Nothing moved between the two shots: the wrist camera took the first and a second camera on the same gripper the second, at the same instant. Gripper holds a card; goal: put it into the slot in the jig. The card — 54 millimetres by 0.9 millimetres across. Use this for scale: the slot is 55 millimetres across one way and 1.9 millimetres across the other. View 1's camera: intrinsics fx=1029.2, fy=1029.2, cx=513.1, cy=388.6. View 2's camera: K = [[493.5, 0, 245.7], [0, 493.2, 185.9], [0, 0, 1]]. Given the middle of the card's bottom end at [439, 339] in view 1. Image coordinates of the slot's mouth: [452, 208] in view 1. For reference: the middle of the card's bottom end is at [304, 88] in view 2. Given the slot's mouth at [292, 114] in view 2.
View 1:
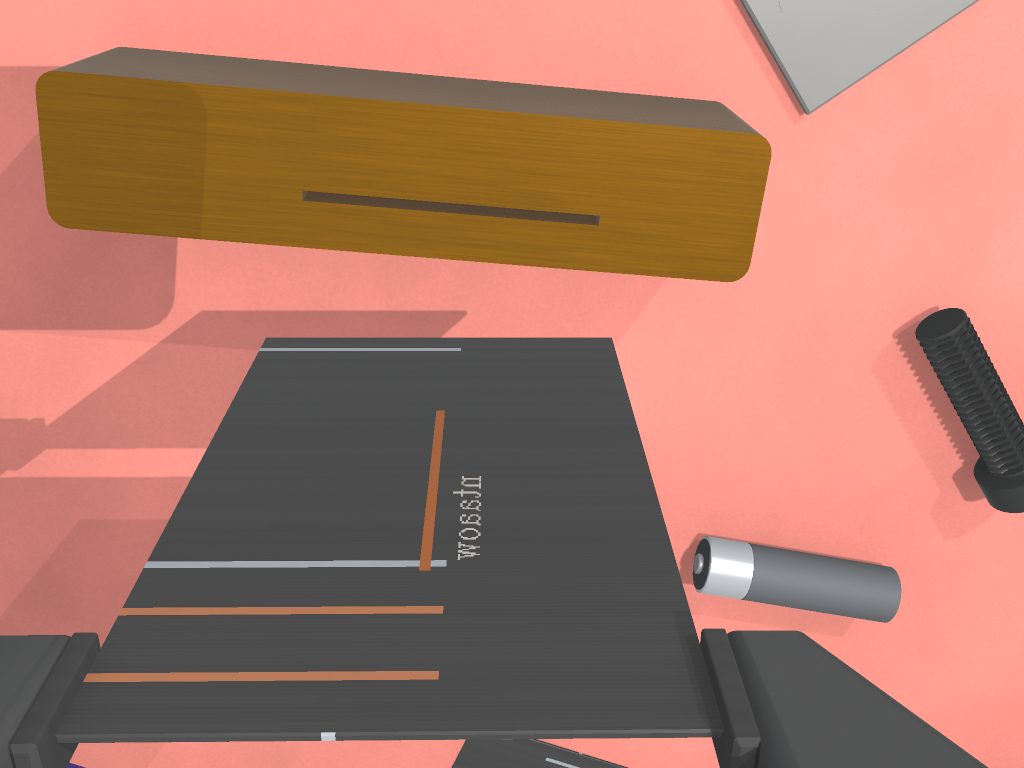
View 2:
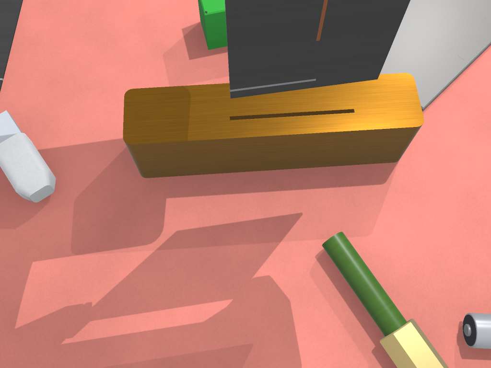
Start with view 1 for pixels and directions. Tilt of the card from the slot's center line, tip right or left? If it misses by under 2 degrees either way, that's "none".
none

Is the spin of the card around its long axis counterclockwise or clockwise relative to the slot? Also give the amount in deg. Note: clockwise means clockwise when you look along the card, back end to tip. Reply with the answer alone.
counterclockwise, 5 degrees

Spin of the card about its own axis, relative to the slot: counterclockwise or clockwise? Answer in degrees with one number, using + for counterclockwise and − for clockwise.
5

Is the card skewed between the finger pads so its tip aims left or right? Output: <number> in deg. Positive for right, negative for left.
0

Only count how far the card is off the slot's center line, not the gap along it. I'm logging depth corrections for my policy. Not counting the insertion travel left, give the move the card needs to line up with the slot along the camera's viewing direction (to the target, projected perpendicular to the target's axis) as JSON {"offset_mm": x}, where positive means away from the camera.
{"offset_mm": -11.3}

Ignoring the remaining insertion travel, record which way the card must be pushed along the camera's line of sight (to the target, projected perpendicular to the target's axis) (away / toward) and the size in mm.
Toward, 11.3 mm
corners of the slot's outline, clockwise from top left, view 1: [305, 190], [597, 215], [596, 225], [304, 200]
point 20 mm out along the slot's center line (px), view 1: [448, 239]
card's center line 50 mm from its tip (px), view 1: [419, 505]
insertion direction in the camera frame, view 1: [-0.02, -0.42, 0.91]
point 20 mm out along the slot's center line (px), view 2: [296, 88]
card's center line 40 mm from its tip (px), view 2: [319, 8]
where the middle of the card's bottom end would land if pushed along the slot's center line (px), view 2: [295, 137]
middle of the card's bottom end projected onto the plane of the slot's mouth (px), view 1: [448, 266]
